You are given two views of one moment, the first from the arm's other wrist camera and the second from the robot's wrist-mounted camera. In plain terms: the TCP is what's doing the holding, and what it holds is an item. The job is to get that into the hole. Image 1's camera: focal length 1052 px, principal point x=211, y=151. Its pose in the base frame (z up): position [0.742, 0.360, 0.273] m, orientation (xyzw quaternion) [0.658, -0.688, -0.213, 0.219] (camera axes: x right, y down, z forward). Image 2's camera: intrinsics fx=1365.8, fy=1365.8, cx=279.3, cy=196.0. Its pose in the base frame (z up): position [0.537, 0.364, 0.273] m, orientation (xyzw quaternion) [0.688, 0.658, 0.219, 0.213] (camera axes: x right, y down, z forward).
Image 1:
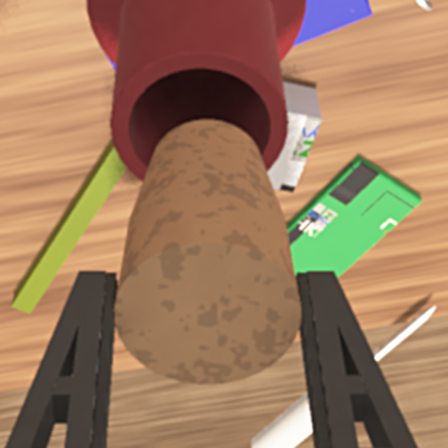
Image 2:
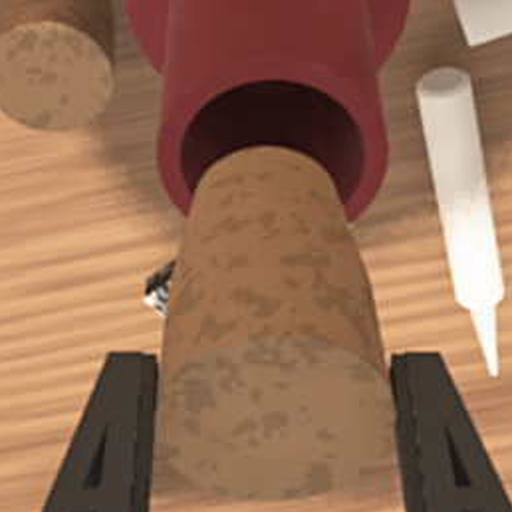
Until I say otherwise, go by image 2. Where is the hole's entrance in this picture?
x=272, y=159
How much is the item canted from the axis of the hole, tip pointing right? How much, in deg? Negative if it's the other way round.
-1
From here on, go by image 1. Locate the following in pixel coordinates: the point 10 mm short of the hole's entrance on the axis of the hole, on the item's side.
x=200, y=163
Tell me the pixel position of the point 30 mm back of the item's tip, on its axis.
x=207, y=284
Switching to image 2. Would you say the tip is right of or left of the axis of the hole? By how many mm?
Left, 1.1 mm
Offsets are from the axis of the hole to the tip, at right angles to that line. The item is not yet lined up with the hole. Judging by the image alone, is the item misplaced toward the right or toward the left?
Toward the left
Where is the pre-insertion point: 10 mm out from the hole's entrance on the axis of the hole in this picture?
x=274, y=203
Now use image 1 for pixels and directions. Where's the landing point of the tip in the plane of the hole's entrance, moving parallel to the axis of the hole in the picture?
x=205, y=130
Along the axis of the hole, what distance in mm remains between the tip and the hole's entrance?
10.7 mm
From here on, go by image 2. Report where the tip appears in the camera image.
x=265, y=205
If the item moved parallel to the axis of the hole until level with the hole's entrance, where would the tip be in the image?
x=264, y=158
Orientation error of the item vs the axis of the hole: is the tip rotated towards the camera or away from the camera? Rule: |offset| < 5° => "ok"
ok
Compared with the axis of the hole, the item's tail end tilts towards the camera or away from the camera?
Away
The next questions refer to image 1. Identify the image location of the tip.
x=206, y=167
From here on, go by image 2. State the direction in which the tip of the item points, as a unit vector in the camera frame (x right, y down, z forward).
[-0.04, -0.62, 0.78]
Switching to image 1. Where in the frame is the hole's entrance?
x=199, y=129
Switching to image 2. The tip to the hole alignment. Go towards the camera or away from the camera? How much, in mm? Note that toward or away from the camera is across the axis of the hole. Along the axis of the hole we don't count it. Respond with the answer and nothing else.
Away, 0.3 mm
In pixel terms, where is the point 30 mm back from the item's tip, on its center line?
x=273, y=376
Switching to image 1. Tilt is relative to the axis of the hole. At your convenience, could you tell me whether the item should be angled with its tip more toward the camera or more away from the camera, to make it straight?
Toward
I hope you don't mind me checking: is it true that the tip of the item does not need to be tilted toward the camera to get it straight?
No
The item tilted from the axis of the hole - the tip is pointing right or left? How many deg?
Right, 1°
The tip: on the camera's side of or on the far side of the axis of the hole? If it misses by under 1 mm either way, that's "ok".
ok
